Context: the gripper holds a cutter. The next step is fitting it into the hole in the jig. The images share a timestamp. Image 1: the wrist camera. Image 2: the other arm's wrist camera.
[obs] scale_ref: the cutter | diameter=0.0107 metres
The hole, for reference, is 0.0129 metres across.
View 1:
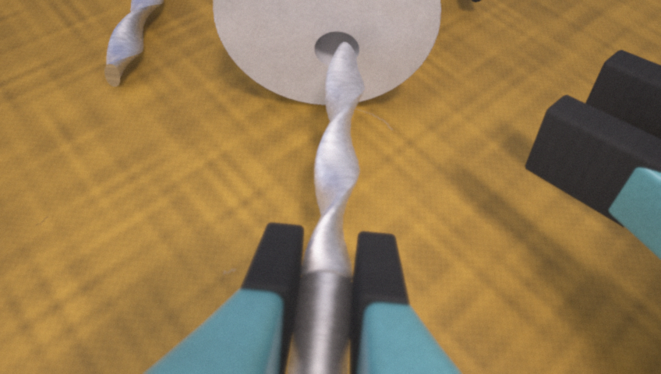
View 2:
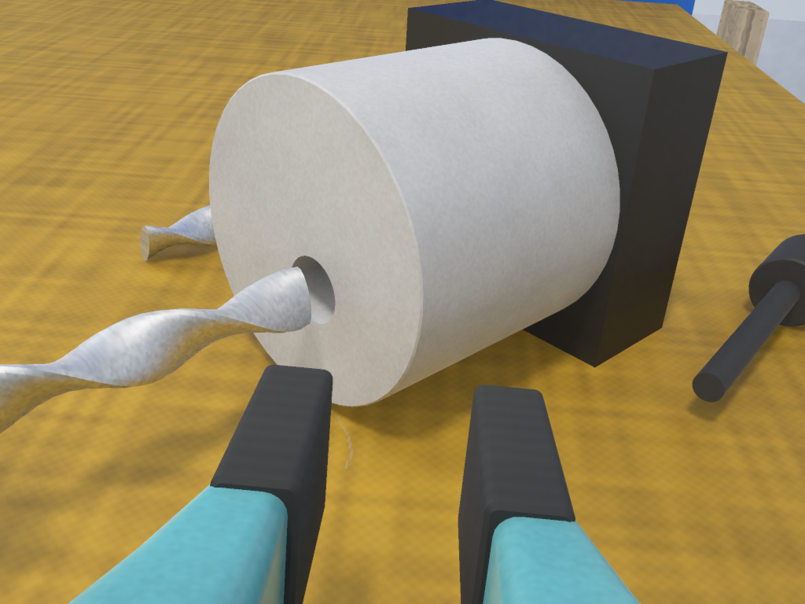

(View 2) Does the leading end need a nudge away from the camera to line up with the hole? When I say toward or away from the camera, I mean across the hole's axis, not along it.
Yes
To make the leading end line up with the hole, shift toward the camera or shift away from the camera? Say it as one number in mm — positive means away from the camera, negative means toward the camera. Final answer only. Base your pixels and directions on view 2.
+3.4
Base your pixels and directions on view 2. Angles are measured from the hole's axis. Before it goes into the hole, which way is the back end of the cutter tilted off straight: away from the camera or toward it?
The back end is tilted 2.4° away from the camera.
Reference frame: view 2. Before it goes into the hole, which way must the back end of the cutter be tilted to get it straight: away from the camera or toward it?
The back end must be tilted 2.4° toward the camera.
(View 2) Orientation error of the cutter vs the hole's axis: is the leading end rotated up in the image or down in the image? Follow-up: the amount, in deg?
1.5 degrees down
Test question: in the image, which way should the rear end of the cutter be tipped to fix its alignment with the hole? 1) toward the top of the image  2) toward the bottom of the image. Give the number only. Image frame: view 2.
2
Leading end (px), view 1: (347, 57)
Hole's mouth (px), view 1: (336, 50)
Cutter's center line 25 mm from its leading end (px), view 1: (341, 126)
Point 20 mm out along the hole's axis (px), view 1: (334, 101)
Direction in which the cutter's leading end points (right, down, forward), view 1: [0.08, -0.84, 0.54]
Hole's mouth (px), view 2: (312, 290)
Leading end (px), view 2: (302, 296)
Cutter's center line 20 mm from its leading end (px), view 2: (198, 330)
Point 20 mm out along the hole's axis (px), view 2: (216, 325)
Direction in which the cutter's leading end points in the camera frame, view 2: [0.76, -0.28, 0.59]
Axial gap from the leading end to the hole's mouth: 4.6 mm
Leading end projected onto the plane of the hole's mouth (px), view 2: (323, 288)
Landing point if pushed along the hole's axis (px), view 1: (347, 46)
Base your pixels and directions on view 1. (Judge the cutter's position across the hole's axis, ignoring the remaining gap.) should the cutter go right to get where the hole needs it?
no
